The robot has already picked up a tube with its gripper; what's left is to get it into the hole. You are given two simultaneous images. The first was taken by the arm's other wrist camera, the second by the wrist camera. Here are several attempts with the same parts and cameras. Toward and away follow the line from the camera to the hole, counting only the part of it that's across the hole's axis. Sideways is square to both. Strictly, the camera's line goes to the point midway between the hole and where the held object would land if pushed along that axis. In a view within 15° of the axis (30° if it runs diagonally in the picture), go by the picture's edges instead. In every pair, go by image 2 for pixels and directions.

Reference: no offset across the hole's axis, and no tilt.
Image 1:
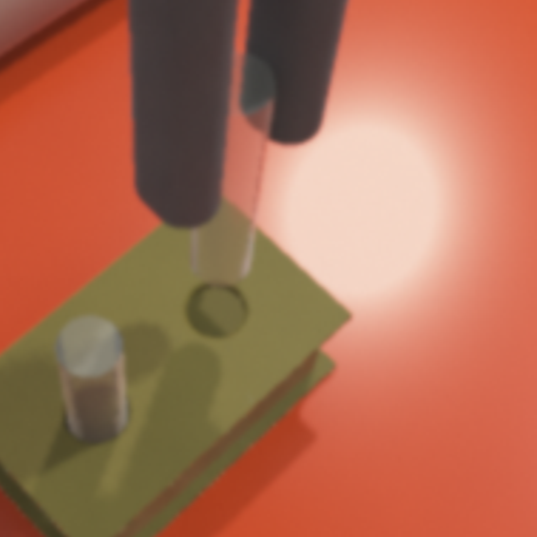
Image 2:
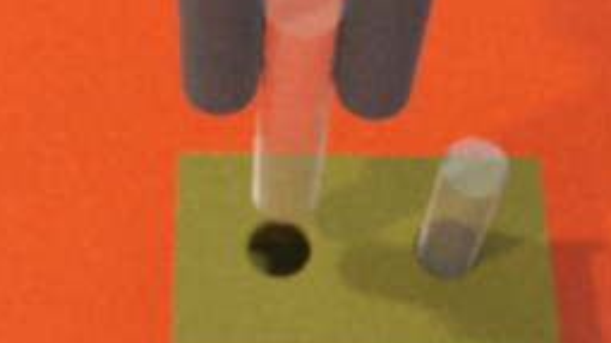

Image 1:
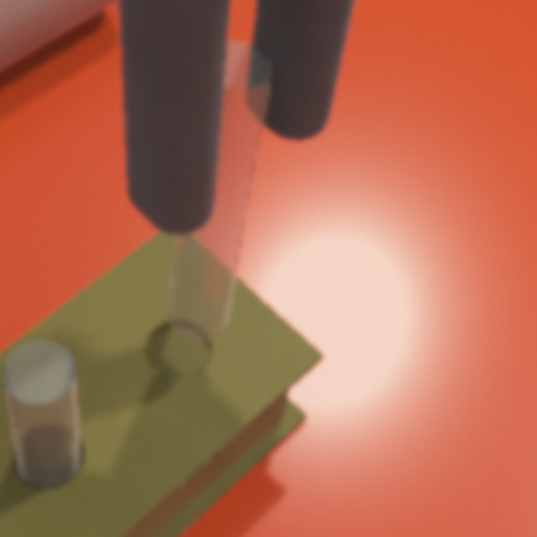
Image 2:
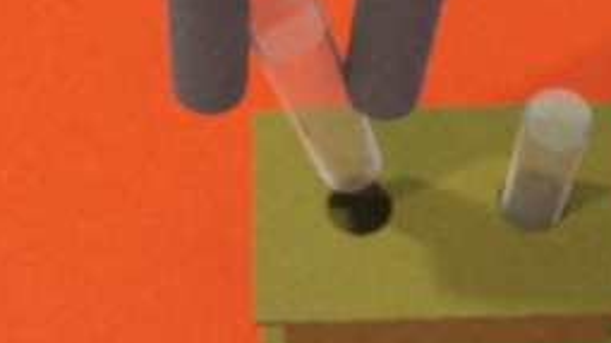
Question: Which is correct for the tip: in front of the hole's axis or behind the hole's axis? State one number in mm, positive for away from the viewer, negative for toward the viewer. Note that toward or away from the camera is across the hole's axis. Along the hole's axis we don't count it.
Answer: +1.7
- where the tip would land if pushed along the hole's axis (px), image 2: (350, 192)
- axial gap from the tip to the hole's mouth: 9.2 mm

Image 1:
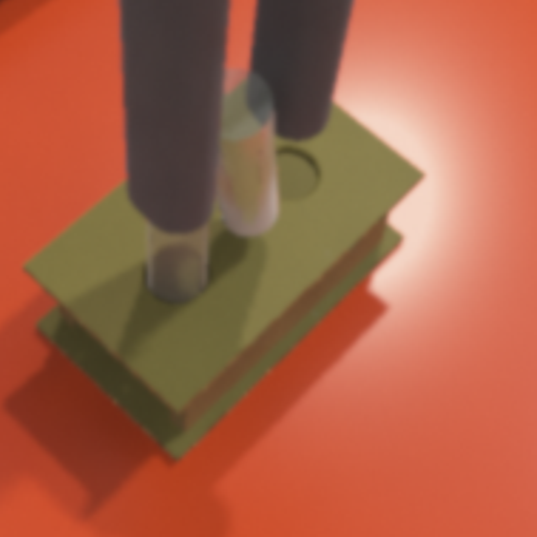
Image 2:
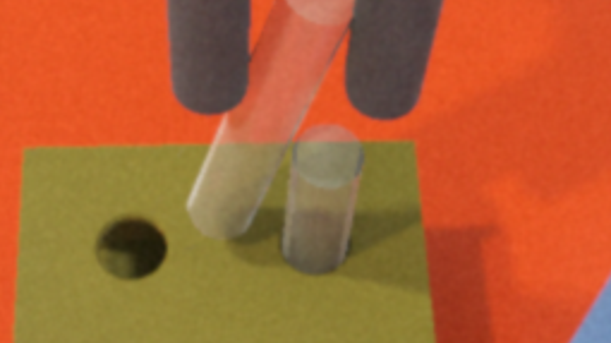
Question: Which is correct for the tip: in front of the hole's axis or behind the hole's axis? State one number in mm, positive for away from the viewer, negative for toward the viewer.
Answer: +1.4
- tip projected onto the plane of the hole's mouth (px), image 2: (218, 230)
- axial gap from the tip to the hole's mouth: 5.0 mm

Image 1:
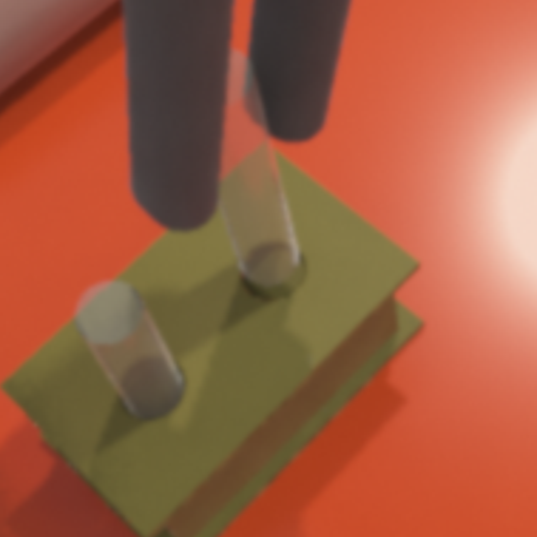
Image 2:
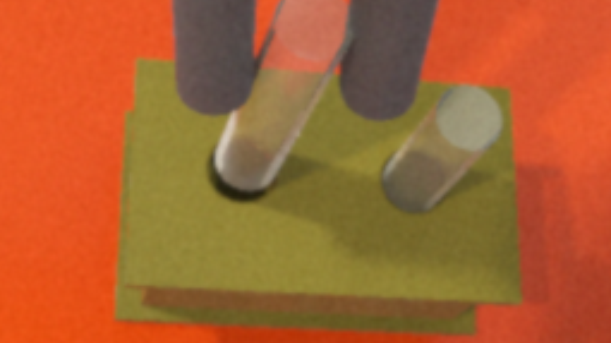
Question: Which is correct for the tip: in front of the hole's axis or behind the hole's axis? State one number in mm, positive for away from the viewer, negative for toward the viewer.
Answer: 0.0
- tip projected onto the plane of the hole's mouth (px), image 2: (242, 169)
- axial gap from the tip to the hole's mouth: 2.9 mm

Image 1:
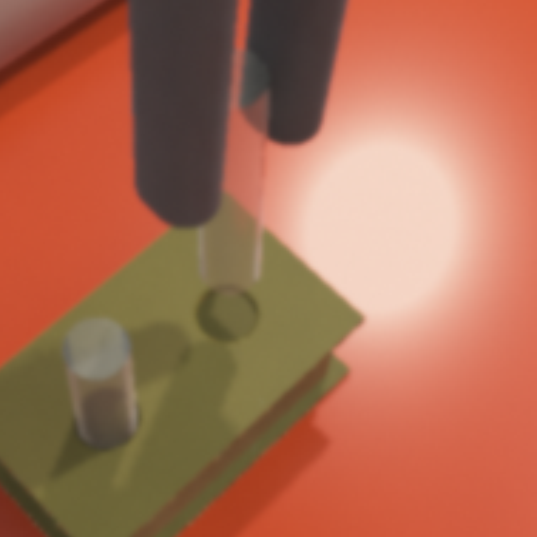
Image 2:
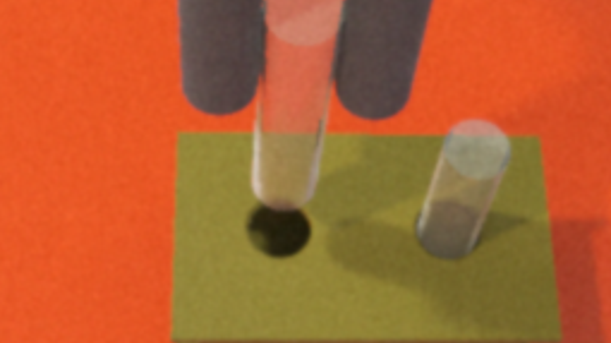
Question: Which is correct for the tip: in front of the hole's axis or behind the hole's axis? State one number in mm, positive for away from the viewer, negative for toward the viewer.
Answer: +0.1
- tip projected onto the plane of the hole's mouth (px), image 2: (279, 226)
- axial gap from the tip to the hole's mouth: 13.5 mm
